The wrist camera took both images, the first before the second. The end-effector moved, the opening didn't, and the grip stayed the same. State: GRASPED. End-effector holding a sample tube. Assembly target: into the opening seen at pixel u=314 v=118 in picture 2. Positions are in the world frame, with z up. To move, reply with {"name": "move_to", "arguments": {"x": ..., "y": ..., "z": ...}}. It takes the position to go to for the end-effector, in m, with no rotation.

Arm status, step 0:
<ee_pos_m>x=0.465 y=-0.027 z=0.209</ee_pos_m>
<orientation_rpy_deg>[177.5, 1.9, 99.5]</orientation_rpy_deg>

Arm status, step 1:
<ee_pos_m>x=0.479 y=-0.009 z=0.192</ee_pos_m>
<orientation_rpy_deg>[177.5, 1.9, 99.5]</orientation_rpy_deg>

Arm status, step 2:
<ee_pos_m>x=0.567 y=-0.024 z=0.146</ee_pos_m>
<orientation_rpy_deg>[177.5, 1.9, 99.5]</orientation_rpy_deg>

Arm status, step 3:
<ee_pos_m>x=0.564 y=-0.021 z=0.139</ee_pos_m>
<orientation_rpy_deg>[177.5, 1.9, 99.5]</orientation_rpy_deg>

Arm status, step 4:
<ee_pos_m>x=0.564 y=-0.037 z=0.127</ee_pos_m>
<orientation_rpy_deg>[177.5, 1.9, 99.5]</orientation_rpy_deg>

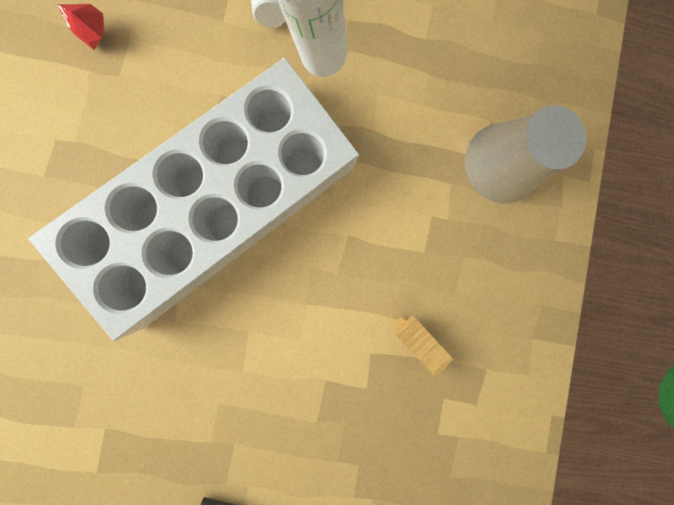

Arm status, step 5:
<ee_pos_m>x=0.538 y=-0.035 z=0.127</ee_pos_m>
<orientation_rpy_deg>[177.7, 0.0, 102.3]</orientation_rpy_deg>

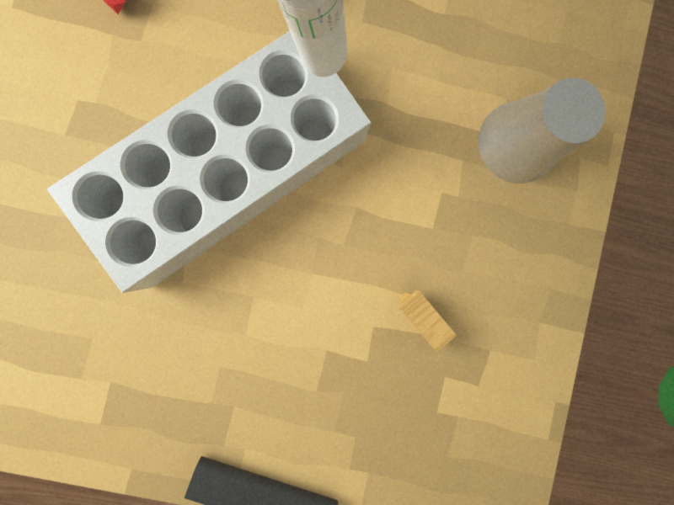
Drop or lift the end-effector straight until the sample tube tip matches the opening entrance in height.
{"name": "move_to", "arguments": {"x": 0.538, "y": -0.035, "z": 0.083}}
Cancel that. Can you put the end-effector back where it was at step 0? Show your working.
Now at x=0.538 y=-0.035 z=0.127
Move by x=-0.073 y=0.008 z=0.082
x: 0.538 - 0.073 = 0.465
y: -0.035 + 0.008 = -0.027
z: 0.127 + 0.082 = 0.209
Final answer: {"name": "move_to", "arguments": {"x": 0.465, "y": -0.027, "z": 0.209}}
